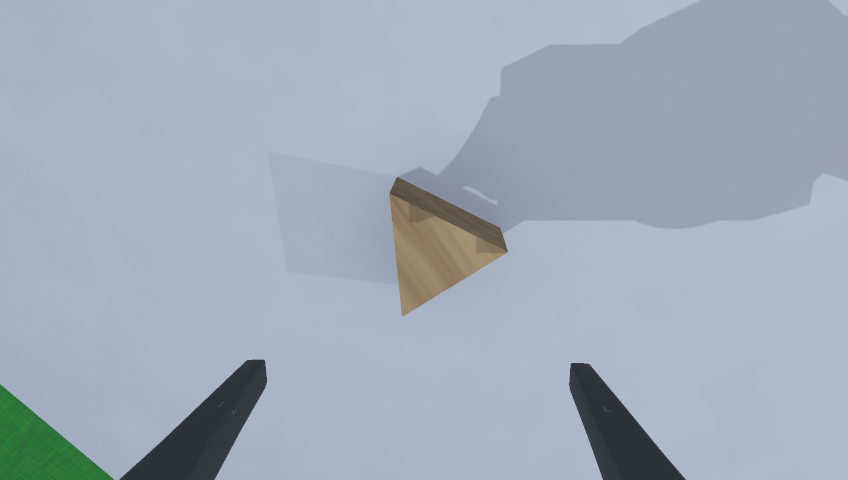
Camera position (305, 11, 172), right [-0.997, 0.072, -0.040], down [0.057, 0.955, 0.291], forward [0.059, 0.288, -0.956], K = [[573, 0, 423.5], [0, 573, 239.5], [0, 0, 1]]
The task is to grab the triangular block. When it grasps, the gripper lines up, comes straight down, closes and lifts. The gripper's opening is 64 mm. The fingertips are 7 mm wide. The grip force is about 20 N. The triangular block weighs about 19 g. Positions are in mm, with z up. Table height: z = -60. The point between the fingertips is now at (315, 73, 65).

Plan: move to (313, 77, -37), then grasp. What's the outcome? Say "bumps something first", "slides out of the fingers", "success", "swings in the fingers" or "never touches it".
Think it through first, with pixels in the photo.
Open fingertips: (353, 246) and (521, 247)
Their height above the table: 23 mm
Way in: clear.
The fingers overlap it by 9 mm from their tips.
Width at the pads: 41 mm
Once gripped, the pads press on it head-on.
Weight: about 19 g
Center of mass: (434, 242), 7 mm horizontally from the middle of where it's gripped
The pads can hold that.
Answer: success
